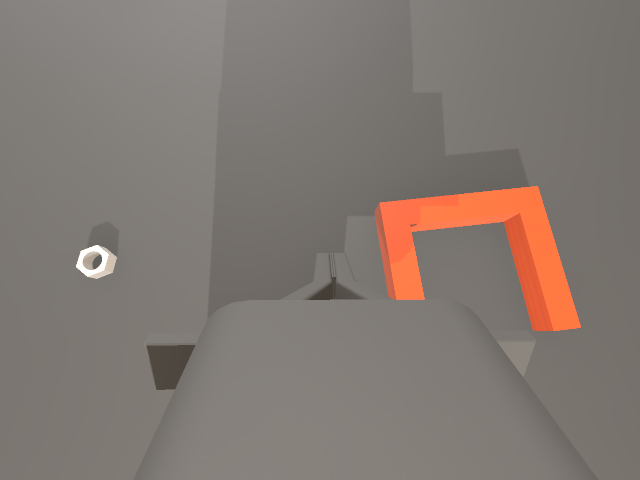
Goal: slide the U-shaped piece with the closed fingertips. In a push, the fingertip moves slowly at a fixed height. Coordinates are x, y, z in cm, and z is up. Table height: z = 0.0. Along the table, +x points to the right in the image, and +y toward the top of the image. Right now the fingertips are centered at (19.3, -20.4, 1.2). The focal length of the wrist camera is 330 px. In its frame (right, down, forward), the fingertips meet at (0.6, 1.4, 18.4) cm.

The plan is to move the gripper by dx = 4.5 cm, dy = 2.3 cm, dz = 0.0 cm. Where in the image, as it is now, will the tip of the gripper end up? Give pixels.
(408, 226)

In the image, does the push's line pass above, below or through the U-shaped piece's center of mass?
Above it

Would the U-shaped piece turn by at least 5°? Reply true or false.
true
